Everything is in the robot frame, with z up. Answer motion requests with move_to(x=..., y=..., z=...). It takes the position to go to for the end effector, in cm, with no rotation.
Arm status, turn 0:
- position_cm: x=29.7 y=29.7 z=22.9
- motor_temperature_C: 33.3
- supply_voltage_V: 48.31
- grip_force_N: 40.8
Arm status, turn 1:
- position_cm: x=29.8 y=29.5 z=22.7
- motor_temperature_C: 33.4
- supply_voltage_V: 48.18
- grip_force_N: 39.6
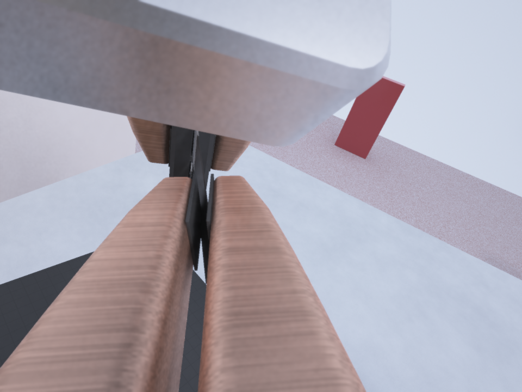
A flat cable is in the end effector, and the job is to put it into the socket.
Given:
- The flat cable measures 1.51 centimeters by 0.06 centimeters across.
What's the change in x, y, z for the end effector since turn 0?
x=0.1 y=-0.2 z=-0.2

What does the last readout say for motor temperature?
33.4 C

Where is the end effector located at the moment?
x=29.8 y=29.5 z=22.7
